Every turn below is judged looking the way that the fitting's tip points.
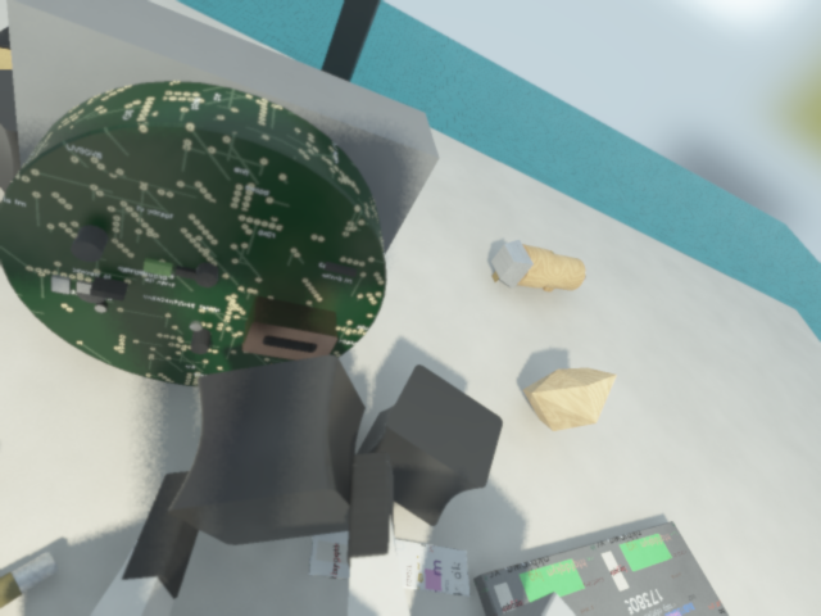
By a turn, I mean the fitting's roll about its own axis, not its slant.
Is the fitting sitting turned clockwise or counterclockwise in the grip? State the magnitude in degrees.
6° counterclockwise
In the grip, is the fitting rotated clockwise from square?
No
